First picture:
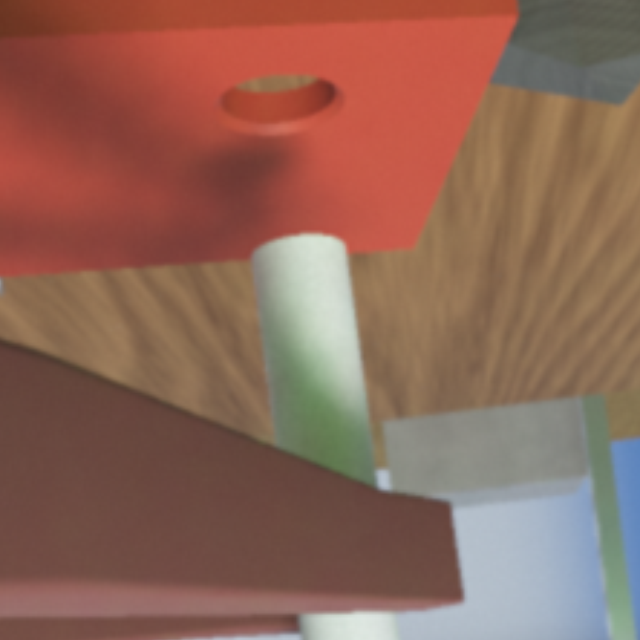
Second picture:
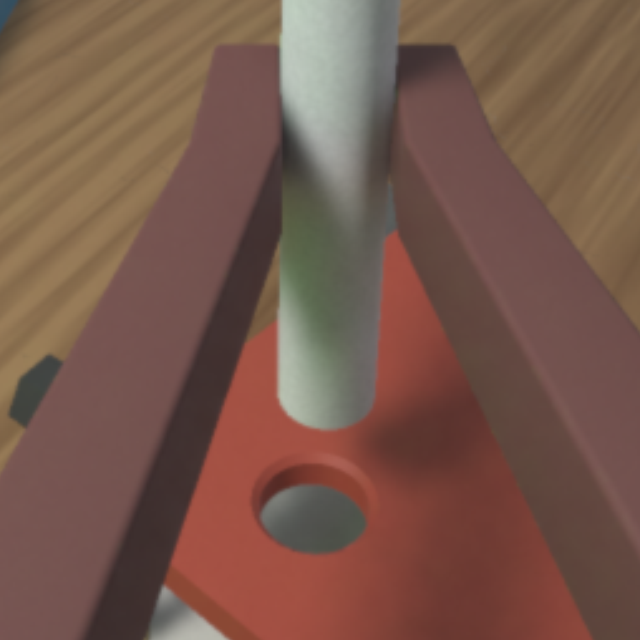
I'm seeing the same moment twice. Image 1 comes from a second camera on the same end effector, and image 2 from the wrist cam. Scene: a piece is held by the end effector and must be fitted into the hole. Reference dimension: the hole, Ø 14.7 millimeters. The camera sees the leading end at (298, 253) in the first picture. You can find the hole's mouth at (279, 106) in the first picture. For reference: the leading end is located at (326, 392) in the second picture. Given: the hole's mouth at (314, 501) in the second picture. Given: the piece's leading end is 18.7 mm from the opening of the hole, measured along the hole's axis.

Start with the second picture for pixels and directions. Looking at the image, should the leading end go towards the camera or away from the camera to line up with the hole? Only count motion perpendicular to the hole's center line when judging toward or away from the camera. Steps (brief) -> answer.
The second picture: leading end at (326, 392), hole at (314, 501)
The first picture: leading end at (298, 253), hole at (279, 106)
Let g be the gap along the axis, d the offset away from the second picture's camera, and s the offset to the right in the second picture
s ≈ 0.5 mm
In the second picture it looks 13.0 mm out along the axis: 0.64 g + 0.77 d = 13.0
In the first picture it looks 17.6 mm out along the axis: 0.91 g + 0.36 d + 0.22 s = 17.6
Solving: g = 18.7 mm, d = 1.4 mm
Answer: Towards
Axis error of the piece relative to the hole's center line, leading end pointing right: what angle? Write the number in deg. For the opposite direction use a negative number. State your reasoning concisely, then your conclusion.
Leading end at (326, 392)
50 mm back along its center line: (339, 52)
If it were straight, that would be at (350, 52)
The difference has a component of 11.4 px left
At about 9.59 px/mm, that's 11.4 / 9.59 = 1.2 mm
Its rear end leans asin(1.2 / 50) = 1° that way, so its leading end points right
Answer: 1
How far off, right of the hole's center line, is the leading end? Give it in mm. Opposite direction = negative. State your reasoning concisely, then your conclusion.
Leading end at (326, 392), hole at (314, 501)
Gap along the axis ≈ 18.7 mm
Pushed straight in, it lands at (319, 493)
Its miss has a component of 4.1 px right
Scale that way ≈ 7.61 px/mm
Offset = 4.1 / 7.61 = 0.5 mm
Answer: 0.5
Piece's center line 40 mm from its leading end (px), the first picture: (340, 564)
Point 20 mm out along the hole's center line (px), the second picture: (322, 393)
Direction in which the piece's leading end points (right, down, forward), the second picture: [0.00, 0.84, 0.55]
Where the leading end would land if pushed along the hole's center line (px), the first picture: (282, 111)
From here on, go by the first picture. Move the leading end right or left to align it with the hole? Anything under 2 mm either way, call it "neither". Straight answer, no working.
neither
